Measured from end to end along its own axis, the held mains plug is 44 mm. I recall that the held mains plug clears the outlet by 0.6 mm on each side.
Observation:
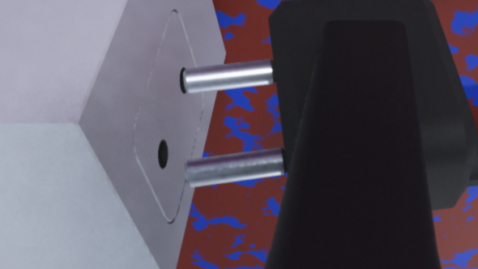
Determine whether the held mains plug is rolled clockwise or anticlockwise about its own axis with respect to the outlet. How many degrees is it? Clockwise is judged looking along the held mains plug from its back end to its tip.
Anticlockwise, 3°
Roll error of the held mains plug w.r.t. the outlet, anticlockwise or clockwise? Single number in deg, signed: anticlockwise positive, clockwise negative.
3
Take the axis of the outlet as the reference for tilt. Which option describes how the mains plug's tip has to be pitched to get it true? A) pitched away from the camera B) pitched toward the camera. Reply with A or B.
A
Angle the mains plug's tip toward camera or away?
away
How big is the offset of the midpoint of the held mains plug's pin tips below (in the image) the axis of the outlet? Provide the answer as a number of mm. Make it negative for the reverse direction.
2
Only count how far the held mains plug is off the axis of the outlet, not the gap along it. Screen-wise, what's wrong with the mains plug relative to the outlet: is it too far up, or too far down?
It's too far down on the screen.
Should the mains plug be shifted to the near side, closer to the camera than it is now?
No
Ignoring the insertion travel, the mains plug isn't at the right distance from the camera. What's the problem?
It's too close to the camera.
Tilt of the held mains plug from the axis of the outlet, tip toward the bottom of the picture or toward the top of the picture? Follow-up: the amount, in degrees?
Down, 7°
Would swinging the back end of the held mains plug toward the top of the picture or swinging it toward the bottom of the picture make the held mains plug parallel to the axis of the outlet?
Down
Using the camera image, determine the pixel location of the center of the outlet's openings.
(174, 115)
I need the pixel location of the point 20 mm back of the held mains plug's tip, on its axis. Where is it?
(309, 110)
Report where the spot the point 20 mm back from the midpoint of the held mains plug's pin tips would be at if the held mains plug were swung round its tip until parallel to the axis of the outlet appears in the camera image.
(309, 125)
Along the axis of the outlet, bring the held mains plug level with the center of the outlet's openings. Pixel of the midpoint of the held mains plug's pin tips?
(129, 125)
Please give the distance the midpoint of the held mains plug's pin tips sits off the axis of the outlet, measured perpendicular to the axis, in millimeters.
22 mm
